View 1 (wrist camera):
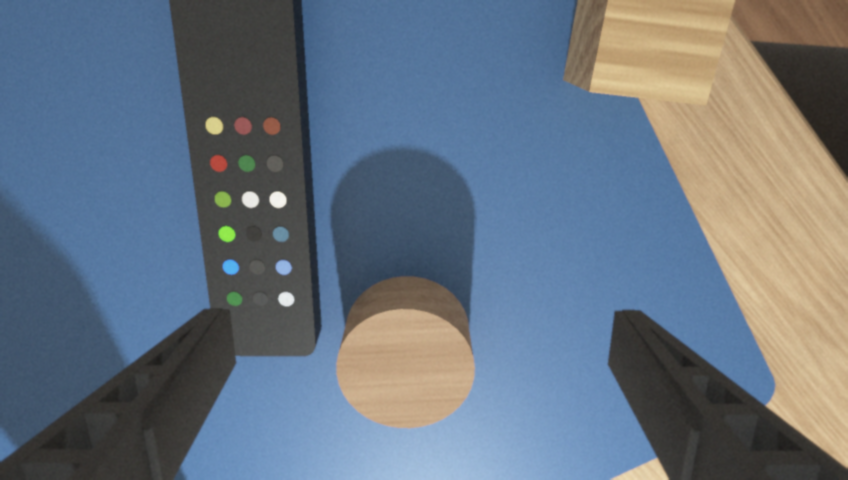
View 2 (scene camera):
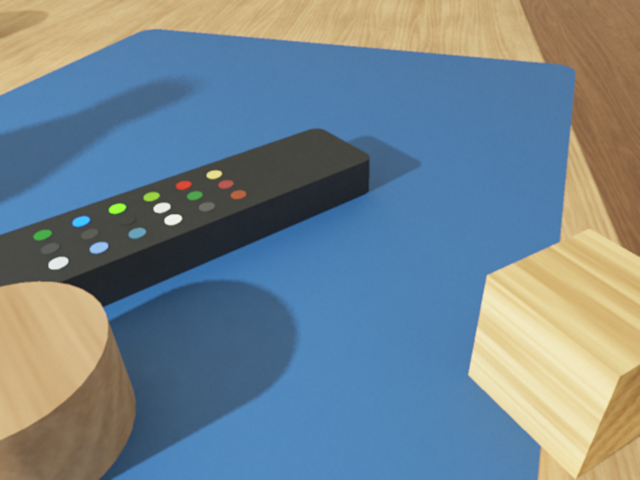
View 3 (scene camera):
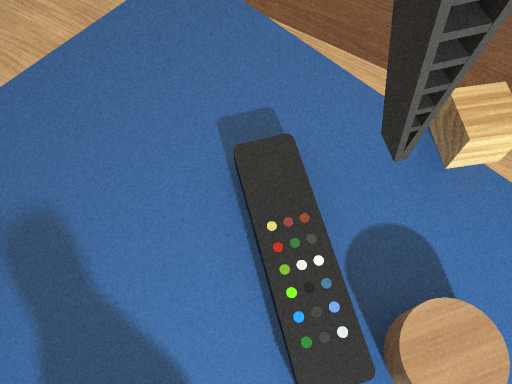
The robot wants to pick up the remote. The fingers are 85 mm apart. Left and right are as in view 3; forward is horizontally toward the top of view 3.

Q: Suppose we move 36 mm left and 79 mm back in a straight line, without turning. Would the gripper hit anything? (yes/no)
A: no
